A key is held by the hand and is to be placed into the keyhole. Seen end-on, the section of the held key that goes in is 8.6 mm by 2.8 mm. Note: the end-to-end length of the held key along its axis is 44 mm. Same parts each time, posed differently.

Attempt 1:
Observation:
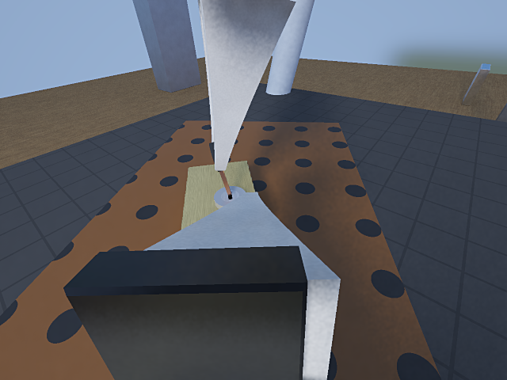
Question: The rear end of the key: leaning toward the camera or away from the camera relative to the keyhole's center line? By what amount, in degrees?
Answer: 4° away
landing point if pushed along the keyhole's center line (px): (229, 194)
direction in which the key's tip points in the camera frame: [0.22, 0.77, 0.60]

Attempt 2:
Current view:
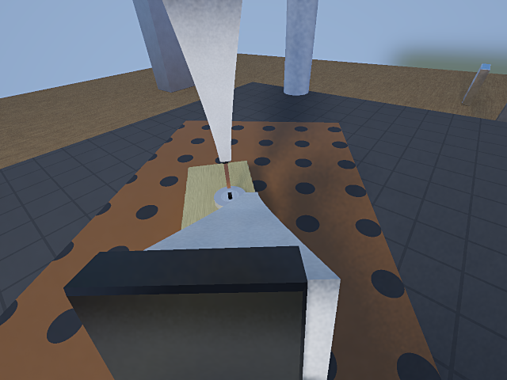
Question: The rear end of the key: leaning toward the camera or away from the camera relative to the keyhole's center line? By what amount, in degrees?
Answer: 0°
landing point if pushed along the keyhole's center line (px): (230, 195)
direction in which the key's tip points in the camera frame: [0.04, 0.77, 0.64]

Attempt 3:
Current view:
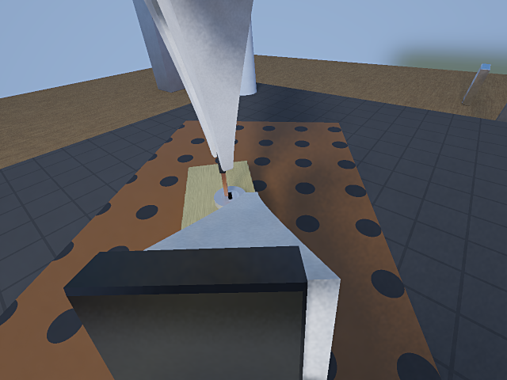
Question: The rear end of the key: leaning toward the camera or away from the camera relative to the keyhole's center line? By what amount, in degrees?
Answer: 0°
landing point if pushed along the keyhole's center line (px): (226, 195)
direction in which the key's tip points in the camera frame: [0.04, 0.77, 0.64]

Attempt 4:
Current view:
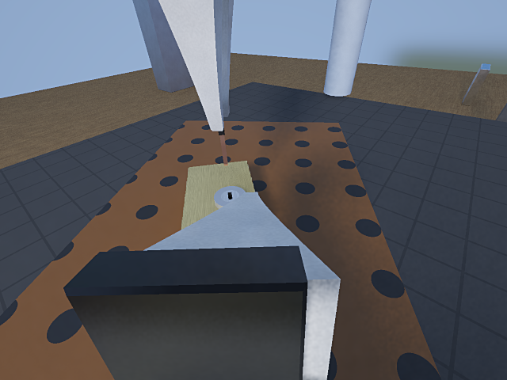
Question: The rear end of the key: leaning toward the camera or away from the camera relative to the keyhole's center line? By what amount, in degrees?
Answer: 0°
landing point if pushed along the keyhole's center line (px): (230, 195)
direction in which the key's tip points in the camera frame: [0.04, 0.77, 0.63]

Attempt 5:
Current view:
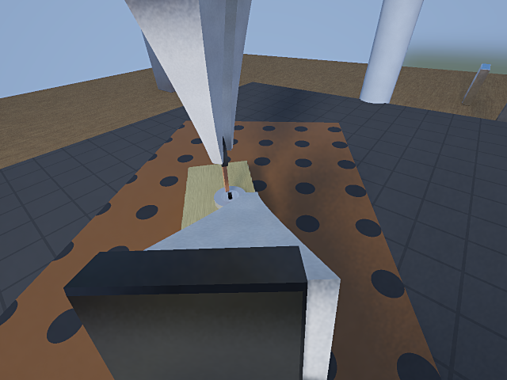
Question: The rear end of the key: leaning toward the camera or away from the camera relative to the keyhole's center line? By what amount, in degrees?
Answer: 3° away
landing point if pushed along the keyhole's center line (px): (227, 195)
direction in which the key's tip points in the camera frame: [0.03, 0.80, 0.60]
